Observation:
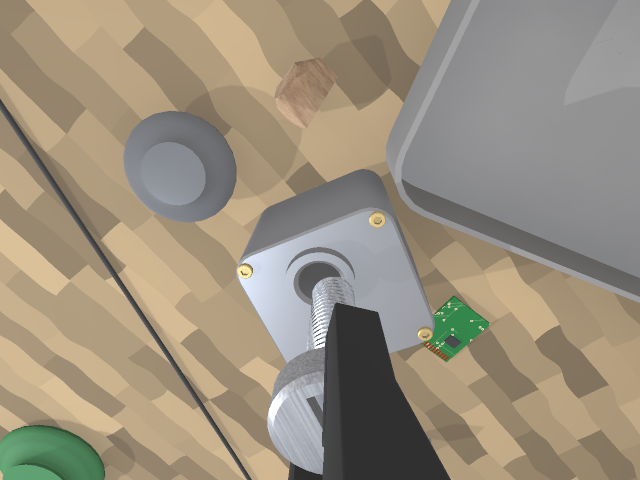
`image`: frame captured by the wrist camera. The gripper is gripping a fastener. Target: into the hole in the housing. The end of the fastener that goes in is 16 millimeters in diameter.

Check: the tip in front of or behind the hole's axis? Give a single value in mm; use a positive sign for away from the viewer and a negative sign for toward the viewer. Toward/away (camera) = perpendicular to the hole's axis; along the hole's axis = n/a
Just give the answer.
+0.7
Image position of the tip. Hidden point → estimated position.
(333, 294)
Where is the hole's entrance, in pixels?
(319, 284)
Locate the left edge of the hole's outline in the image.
(297, 283)
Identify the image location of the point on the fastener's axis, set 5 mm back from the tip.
(333, 301)
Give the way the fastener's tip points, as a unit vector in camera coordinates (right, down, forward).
[0.03, -0.35, 0.94]
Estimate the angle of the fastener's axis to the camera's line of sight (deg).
27.3
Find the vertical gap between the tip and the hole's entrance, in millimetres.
5.8
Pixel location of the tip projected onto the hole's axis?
(319, 292)
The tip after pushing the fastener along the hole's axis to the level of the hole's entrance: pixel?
(333, 286)
